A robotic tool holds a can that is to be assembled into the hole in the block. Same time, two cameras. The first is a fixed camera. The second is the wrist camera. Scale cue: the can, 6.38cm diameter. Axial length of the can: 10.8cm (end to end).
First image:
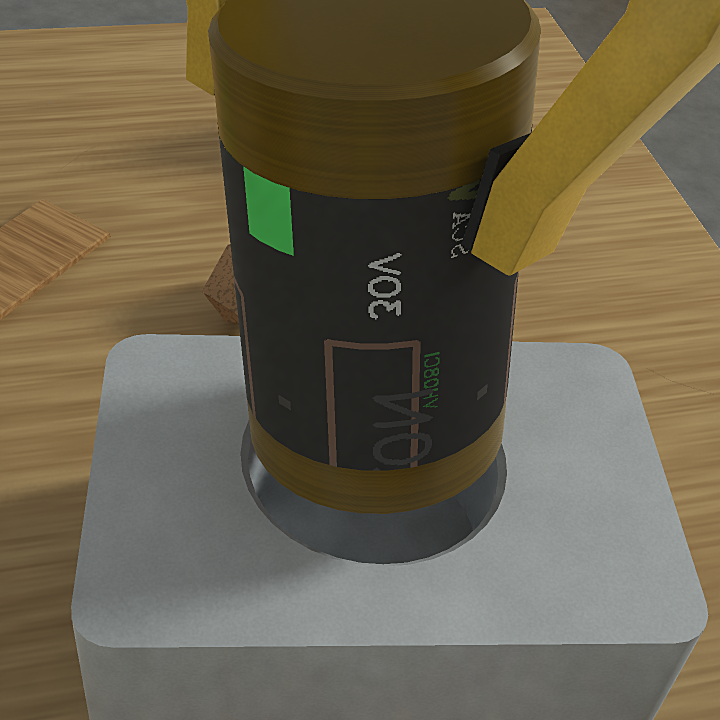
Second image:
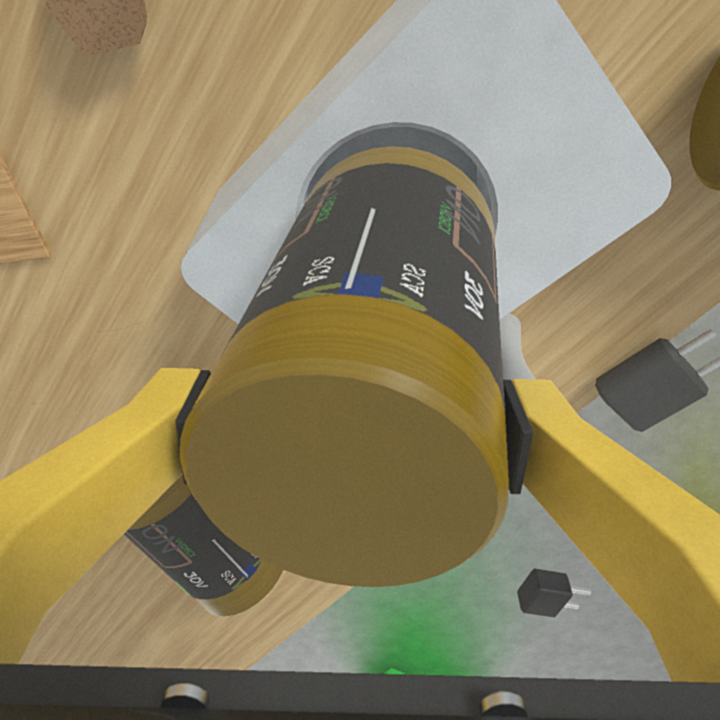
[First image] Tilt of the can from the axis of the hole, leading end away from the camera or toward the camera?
Toward
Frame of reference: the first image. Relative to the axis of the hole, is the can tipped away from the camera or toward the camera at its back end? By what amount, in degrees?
Away, 4 deg
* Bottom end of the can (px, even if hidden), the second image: (396, 241)
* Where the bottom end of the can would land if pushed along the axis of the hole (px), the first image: (372, 454)
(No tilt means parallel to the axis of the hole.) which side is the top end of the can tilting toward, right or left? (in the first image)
left
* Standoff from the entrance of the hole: 1.1 cm
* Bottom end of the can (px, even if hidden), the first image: (376, 425)
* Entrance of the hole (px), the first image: (374, 454)
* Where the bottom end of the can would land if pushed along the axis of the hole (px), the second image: (395, 226)
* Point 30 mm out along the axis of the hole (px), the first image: (386, 374)
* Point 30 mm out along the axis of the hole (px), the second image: (399, 268)
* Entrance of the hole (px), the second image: (396, 225)
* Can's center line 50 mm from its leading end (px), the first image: (375, 263)
